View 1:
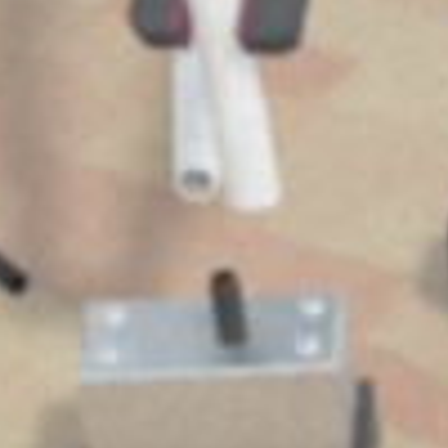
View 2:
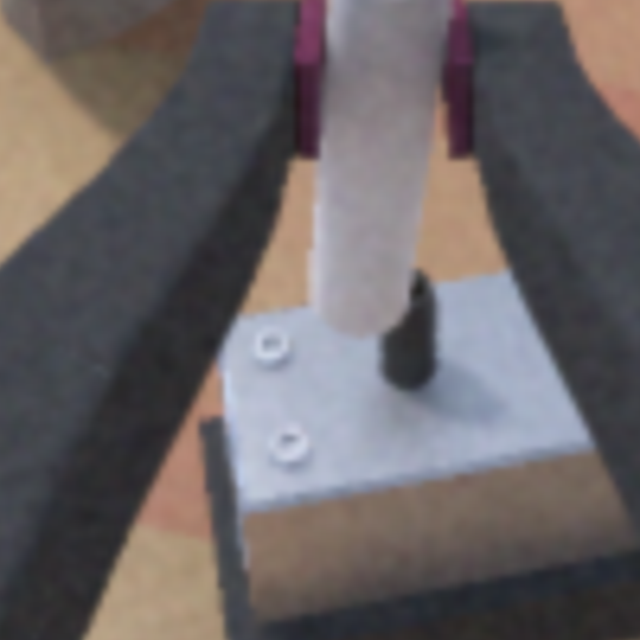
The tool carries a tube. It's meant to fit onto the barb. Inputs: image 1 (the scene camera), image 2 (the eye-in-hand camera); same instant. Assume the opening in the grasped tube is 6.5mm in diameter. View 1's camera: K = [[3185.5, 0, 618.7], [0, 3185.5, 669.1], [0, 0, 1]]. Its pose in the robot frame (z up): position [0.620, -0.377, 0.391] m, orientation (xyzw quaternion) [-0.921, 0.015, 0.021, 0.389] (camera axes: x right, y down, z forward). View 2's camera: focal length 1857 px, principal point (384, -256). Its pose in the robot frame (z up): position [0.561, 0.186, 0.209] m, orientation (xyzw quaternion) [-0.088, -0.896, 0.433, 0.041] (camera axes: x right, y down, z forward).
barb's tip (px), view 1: (222, 276)
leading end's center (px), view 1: (253, 197)
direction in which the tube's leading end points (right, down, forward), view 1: [0.10, 0.79, 0.61]
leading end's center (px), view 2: (359, 292)
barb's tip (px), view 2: (408, 287)
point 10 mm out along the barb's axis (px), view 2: (409, 225)
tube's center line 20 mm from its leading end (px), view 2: (372, 174)
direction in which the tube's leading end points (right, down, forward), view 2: [-0.06, 0.71, 0.70]
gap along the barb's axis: 11 mm
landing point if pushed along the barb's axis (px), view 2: (360, 362)
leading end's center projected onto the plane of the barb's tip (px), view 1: (261, 249)
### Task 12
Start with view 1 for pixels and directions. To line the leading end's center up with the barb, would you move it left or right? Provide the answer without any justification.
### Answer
left
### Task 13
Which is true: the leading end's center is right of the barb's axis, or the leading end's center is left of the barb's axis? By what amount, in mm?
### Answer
8 mm right
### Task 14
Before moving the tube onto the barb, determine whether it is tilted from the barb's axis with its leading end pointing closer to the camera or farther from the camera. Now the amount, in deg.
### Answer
7 deg closer
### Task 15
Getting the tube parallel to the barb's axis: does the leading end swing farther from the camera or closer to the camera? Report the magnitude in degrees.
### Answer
7 deg farther
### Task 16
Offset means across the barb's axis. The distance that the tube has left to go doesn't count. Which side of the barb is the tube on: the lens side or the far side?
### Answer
the far side
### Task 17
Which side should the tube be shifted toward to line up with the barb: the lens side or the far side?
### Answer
the lens side
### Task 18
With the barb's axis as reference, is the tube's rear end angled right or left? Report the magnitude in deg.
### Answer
1 deg left
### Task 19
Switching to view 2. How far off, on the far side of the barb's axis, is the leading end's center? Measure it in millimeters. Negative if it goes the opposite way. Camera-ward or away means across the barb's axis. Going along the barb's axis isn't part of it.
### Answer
-9
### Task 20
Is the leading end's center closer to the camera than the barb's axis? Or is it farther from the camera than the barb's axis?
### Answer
closer
